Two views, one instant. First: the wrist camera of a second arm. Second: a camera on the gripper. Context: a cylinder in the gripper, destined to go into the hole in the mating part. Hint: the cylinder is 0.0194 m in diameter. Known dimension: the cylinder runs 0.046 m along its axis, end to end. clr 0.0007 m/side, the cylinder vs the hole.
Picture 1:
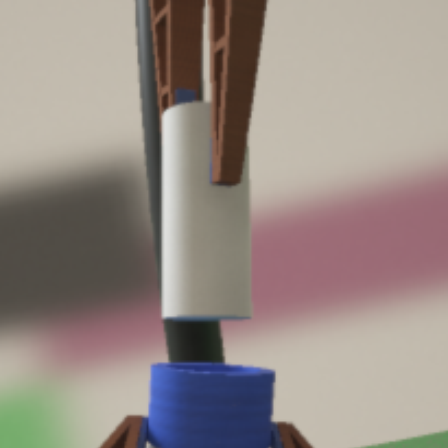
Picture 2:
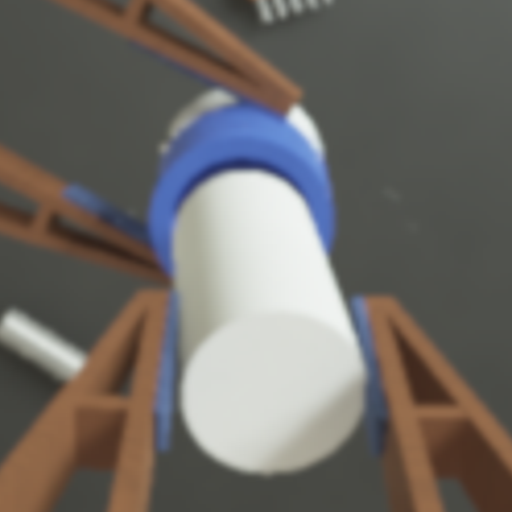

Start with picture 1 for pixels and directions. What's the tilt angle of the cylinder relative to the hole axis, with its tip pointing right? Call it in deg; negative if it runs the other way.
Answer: 3
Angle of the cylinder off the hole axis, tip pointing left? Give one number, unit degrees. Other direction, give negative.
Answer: -3
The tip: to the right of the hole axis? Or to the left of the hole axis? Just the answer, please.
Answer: Left
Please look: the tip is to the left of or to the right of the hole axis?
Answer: Left
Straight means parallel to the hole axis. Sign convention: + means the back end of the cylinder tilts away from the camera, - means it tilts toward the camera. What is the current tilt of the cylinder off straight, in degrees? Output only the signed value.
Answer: +3
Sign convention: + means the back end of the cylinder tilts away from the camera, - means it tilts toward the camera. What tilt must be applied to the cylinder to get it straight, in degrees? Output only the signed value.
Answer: -3
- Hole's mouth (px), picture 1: (213, 368)
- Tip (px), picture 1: (207, 318)
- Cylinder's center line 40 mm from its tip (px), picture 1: (205, 141)
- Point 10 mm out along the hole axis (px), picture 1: (215, 322)
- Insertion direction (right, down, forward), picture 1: [-0.05, 1.00, 0.04]
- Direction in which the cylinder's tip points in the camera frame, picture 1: [0.00, 1.00, -0.03]
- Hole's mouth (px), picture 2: (241, 223)
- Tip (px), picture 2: (242, 238)
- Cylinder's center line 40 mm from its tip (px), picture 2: (269, 368)
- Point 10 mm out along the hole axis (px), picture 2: (241, 249)
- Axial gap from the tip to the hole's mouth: 10.8 mm
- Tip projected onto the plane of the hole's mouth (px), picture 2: (242, 211)
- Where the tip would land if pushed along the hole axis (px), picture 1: (204, 367)
